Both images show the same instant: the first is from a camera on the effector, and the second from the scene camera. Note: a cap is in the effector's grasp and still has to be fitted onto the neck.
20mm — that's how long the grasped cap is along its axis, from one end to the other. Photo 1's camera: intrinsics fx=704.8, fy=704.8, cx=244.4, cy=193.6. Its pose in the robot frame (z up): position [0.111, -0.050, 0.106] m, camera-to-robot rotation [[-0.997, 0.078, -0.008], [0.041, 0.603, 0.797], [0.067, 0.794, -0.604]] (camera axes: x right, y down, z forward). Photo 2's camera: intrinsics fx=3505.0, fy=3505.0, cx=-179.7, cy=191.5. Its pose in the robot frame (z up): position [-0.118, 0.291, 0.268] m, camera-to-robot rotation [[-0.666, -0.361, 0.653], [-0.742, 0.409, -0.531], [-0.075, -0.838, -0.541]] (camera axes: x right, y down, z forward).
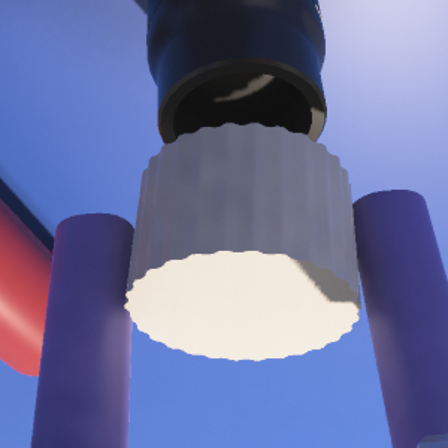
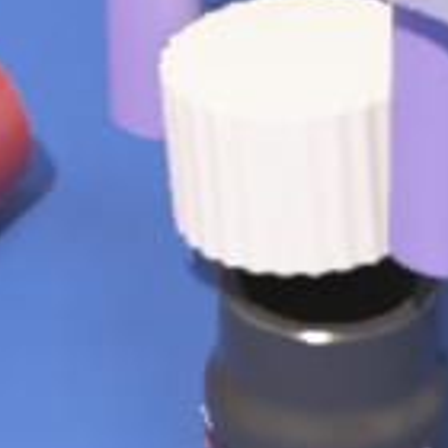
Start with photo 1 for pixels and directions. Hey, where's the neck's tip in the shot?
(242, 124)

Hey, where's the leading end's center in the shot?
(245, 193)

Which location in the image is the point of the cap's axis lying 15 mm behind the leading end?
(243, 281)

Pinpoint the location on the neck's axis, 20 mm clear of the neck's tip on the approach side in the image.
(252, 231)

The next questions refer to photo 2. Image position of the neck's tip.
(328, 272)

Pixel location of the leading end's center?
(308, 204)

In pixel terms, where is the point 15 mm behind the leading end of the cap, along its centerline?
(299, 90)

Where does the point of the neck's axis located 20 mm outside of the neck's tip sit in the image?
(329, 129)

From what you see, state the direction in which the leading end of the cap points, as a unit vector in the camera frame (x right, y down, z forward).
[0.14, 0.86, 0.49]

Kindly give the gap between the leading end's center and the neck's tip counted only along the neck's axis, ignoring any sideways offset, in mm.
11.0 mm

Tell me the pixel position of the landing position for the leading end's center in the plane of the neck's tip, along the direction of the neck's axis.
(308, 282)

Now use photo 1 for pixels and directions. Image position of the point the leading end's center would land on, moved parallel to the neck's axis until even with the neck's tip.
(240, 137)

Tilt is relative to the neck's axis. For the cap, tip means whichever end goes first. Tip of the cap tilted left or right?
Right

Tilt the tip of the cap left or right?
Left

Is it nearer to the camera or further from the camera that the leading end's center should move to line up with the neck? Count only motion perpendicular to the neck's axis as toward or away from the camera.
Nearer

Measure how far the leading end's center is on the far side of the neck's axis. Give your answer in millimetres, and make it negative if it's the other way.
+3.0

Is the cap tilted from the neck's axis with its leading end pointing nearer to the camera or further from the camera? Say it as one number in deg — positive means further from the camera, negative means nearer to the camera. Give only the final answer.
0

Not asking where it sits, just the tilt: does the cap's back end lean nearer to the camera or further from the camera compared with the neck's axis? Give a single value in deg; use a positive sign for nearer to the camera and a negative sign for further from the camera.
0

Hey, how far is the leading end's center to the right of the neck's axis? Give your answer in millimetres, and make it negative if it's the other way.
-0.5

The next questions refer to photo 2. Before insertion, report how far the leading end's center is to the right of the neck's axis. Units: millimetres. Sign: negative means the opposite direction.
-2.3

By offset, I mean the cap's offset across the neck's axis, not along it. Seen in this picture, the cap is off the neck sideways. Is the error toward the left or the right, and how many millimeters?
Toward the left, 2.3 mm
